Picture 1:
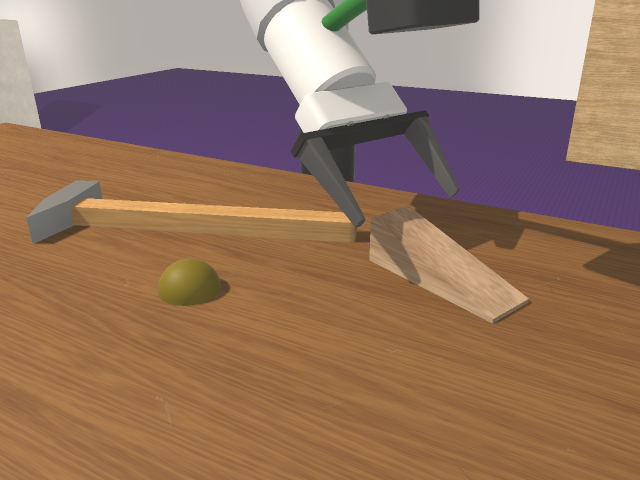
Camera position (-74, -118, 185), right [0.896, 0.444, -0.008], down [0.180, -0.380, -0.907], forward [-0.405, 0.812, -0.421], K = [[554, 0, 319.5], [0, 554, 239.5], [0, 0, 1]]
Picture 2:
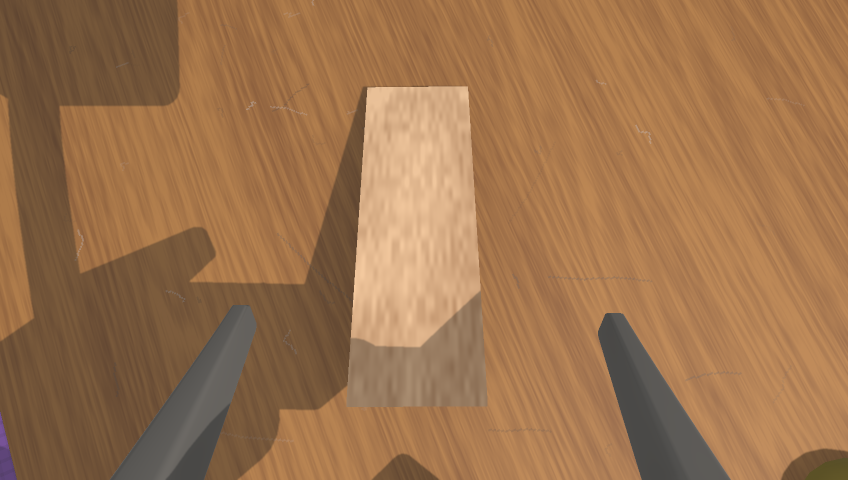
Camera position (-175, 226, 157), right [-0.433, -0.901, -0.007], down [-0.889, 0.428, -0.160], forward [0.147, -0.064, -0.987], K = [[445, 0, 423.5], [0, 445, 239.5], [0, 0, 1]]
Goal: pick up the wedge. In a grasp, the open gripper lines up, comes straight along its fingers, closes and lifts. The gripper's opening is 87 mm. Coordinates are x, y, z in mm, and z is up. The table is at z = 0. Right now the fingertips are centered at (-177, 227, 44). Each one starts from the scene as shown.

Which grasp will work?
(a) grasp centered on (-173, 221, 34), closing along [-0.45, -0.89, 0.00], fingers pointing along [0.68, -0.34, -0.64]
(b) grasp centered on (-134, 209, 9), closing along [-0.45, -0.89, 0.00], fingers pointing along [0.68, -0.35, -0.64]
(b)

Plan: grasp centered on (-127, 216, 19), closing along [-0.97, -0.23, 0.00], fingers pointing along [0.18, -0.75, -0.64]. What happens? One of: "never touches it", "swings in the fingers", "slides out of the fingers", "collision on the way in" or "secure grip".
collision on the way in

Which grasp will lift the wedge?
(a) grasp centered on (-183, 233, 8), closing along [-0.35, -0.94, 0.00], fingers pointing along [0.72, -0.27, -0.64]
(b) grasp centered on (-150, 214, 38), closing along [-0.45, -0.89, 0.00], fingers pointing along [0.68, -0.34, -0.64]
(a)
